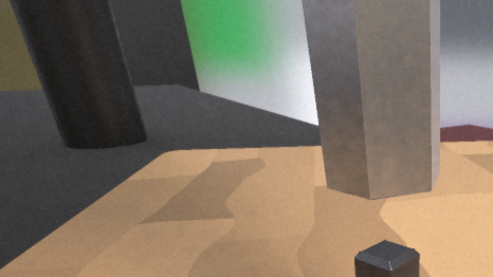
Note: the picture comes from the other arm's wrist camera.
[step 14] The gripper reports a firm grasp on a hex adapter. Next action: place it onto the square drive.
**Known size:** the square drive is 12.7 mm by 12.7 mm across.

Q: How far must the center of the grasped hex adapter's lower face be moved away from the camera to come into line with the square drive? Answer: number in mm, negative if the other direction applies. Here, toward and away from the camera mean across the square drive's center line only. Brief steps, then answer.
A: Bottom at (385, 181), square drive at (387, 249)
Gap along the axis ≈ 17.9 mm
Pushed straight on, it lands at (387, 250)
Its miss has a component of 0.2 px towards the camera
Scale that way ≈ 1.6 px/mm
Offset = 0.2 / 1.6 = 0.1 mm
=> 0.1
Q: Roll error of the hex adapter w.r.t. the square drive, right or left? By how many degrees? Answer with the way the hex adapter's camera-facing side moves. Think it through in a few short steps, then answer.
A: Across its bottom, its midline runs from (337, 180) to (436, 182)
Matched to the square drive, that would run from (348, 174) to (427, 189)
So it's rolled about 26° right
=> right, 26 deg
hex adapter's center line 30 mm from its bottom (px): (376, 34)
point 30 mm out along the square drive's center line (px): (384, 127)
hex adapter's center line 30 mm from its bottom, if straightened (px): (382, 34)
